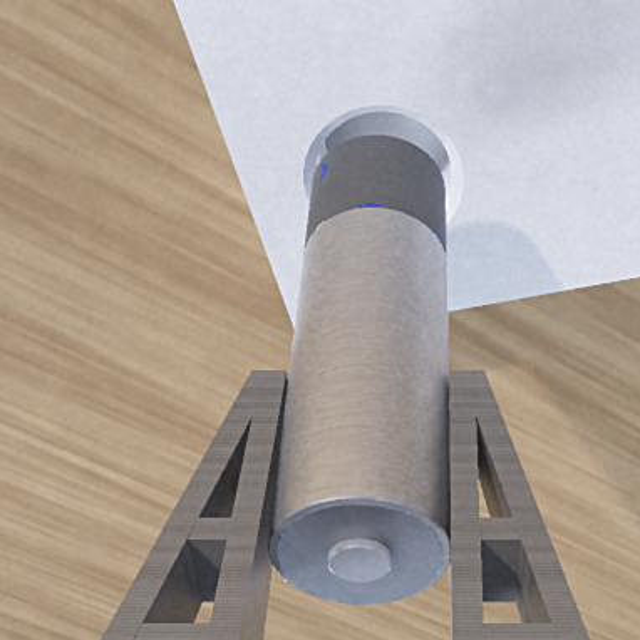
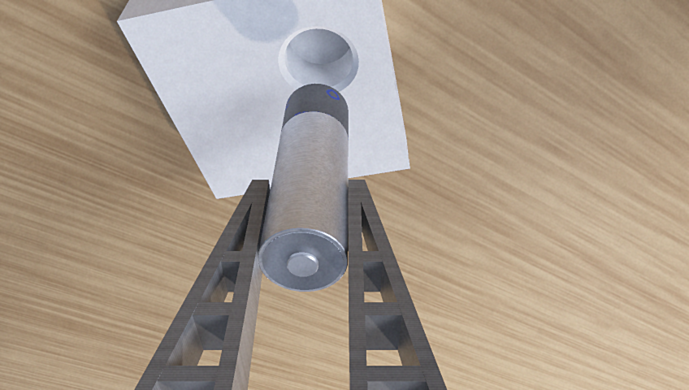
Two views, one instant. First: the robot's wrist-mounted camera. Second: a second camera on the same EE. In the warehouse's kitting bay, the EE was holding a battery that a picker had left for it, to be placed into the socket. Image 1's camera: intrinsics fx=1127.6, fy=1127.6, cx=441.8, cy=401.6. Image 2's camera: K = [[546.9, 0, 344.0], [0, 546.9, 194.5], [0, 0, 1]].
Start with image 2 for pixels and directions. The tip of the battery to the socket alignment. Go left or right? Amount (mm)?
Left, 0.4 mm
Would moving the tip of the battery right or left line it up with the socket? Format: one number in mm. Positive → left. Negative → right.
0.4
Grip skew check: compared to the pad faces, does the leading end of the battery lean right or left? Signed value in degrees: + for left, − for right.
0
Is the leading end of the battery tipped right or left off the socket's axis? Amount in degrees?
Right, 1°
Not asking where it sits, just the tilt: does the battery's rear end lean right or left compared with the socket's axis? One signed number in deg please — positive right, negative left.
-1
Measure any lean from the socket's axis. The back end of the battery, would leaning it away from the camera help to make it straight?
Yes
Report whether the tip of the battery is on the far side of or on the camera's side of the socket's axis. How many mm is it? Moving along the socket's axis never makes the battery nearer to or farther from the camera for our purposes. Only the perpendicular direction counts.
Far side, 7.5 mm
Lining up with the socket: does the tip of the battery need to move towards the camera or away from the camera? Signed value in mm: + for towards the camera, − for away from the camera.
7.5
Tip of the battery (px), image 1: [378, 190]
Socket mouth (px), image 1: [383, 180]
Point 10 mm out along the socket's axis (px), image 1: [381, 209]
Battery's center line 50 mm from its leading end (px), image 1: [366, 426]
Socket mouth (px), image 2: [318, 63]
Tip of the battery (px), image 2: [317, 111]
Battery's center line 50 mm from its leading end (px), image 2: [307, 207]
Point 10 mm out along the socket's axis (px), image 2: [317, 79]
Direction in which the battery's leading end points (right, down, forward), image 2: [0.01, -0.62, 0.78]
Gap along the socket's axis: 17.5 mm
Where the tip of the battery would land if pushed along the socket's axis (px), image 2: [318, 81]
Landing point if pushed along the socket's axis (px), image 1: [383, 140]
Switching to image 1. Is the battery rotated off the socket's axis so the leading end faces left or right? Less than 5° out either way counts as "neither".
neither
